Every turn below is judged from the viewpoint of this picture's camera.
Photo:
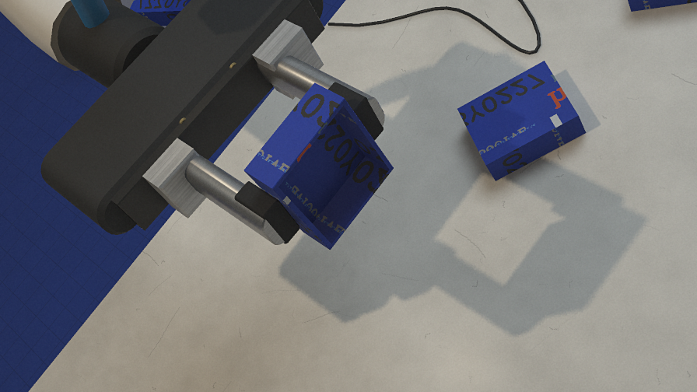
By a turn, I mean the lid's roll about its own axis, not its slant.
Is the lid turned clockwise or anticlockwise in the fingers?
Anticlockwise
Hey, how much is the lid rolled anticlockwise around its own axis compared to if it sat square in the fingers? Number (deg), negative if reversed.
3
